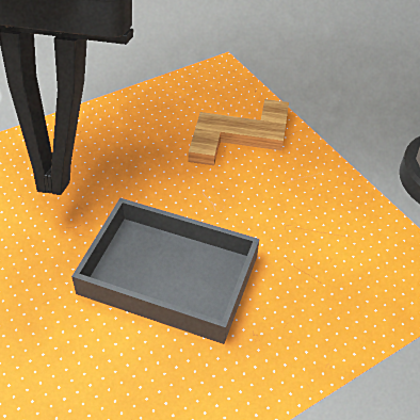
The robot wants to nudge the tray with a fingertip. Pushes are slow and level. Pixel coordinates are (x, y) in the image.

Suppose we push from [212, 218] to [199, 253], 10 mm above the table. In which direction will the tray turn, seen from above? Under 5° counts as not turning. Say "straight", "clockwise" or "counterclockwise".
clockwise

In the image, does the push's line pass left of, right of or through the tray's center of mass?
Right of it

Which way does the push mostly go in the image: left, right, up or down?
down
